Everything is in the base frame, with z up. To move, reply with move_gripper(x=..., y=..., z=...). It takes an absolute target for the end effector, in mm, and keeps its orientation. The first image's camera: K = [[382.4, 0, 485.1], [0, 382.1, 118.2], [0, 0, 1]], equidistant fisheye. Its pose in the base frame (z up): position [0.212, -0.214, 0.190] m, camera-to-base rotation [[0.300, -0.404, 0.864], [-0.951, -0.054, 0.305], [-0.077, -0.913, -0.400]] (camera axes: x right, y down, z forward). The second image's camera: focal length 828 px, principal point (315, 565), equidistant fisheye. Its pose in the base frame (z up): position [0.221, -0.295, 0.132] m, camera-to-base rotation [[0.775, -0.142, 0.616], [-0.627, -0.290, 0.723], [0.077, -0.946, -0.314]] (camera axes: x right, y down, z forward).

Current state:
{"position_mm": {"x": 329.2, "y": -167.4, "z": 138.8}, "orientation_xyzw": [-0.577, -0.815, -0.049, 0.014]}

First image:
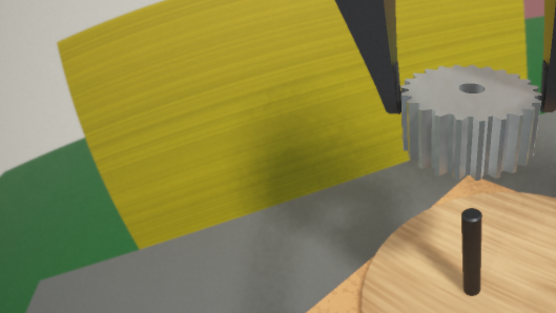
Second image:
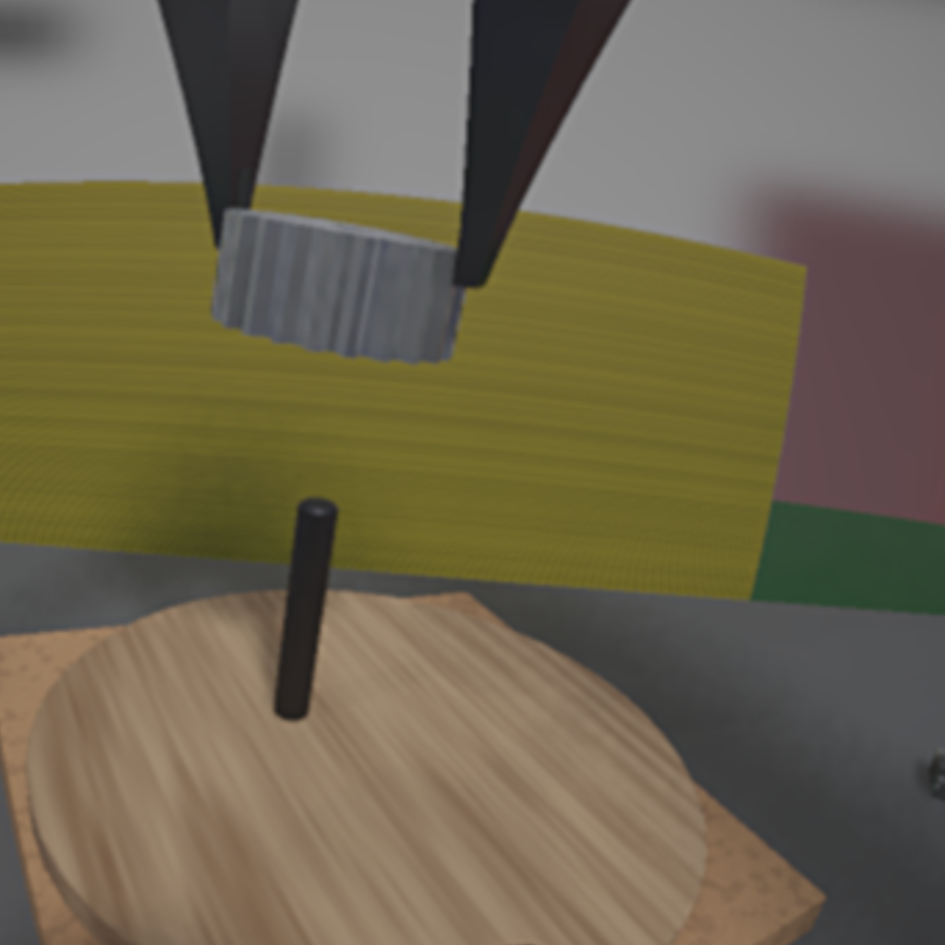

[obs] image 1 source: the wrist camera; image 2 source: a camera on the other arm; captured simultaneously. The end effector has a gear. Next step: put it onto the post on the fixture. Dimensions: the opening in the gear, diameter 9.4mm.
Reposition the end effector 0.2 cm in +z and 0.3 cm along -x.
move_gripper(x=326.2, y=-167.4, z=140.8)
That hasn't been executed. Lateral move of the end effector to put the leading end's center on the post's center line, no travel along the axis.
move_gripper(x=331.5, y=-167.9, z=138.8)
